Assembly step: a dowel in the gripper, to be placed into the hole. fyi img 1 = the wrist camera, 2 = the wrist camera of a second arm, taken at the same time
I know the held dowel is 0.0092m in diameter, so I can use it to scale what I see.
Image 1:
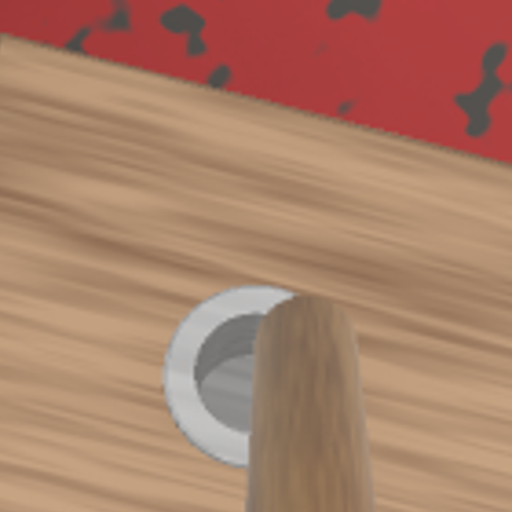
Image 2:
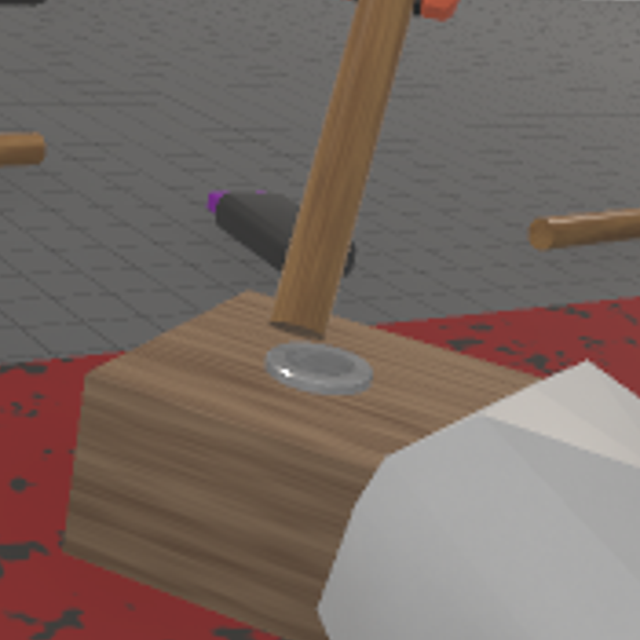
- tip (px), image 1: [306, 344]
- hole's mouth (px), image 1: [256, 373]
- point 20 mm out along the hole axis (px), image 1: [263, 319]
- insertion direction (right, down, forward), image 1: [-0.06, 0.20, 0.98]
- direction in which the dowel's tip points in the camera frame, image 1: [-0.01, -0.31, 0.95]
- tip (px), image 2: [296, 330]
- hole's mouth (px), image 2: [320, 361]
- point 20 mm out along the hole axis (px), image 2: [340, 242]
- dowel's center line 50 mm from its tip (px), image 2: [376, 39]
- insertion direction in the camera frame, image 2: [-0.15, 0.95, 0.27]
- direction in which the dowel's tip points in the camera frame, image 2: [-0.27, 0.93, -0.23]
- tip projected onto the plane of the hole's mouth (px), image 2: [291, 359]
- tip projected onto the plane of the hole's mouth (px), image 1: [303, 357]

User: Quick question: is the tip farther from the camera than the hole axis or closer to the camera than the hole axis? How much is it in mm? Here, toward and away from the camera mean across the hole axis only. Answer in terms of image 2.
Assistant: closer, 1.1 mm

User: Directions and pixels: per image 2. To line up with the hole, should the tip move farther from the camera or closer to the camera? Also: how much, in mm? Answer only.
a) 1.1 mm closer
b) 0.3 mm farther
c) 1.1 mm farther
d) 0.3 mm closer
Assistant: c

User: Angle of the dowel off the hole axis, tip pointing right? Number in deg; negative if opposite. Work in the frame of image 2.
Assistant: -6

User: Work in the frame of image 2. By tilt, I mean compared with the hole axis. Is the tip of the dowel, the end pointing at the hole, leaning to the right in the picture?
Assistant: No

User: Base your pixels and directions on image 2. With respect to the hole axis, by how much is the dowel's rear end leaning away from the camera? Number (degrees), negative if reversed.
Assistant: 29
